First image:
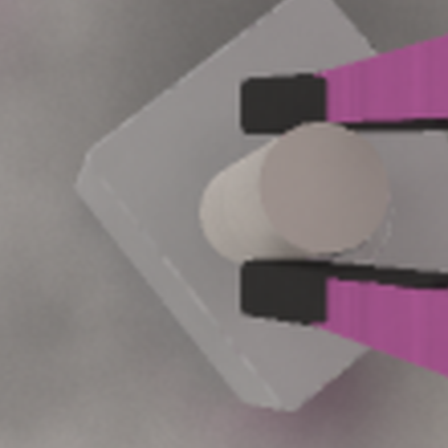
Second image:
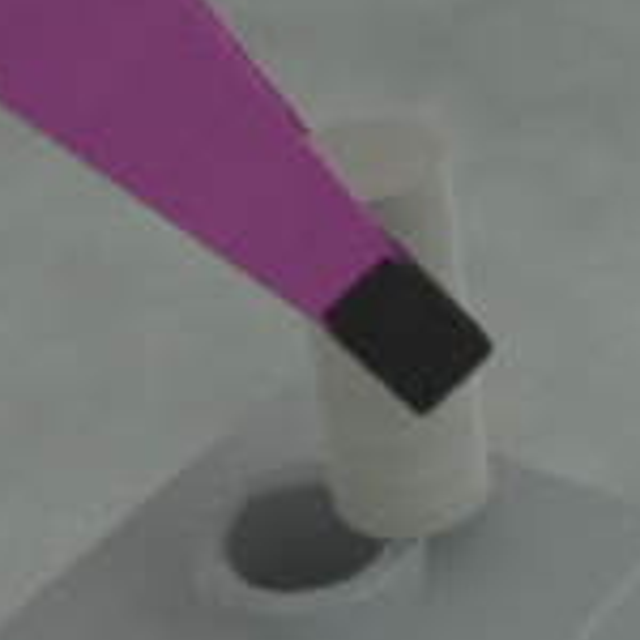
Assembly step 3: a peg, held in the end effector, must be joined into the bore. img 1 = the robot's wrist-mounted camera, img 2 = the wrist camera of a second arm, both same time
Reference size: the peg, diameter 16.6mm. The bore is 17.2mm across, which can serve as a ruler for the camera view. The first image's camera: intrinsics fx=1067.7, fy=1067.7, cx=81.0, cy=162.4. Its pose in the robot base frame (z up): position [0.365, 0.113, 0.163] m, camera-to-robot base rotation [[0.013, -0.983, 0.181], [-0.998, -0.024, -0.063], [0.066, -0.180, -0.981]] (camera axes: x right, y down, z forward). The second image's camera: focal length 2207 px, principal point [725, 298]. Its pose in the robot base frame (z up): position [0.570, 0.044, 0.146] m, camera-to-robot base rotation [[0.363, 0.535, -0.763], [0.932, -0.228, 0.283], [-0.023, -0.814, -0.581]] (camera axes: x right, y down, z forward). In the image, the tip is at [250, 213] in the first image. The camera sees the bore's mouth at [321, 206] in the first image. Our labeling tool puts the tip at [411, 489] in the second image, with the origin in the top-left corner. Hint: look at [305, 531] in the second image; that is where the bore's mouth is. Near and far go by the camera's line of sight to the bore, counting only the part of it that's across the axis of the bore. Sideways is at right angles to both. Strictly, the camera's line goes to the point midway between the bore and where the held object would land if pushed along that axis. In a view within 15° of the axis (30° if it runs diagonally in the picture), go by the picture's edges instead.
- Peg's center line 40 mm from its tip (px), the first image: [323, 187]
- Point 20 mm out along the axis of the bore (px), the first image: [360, 187]
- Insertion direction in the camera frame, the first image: [-0.07, 0.18, 0.98]
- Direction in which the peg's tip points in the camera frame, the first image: [-0.07, 0.13, 0.99]
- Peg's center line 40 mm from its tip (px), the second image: [360, 163]
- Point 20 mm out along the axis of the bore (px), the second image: [279, 380]
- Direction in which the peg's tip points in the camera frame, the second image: [0.05, 0.84, 0.54]
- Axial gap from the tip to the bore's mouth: 0.6 mm
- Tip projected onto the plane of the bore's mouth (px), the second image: [412, 493]
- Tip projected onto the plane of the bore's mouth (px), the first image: [249, 214]
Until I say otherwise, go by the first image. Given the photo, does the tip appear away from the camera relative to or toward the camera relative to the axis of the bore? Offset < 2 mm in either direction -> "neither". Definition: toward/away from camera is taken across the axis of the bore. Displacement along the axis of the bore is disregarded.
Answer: Toward
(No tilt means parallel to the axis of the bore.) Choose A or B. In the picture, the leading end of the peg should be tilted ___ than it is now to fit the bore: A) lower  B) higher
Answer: A
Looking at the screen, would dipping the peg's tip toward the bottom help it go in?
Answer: Yes
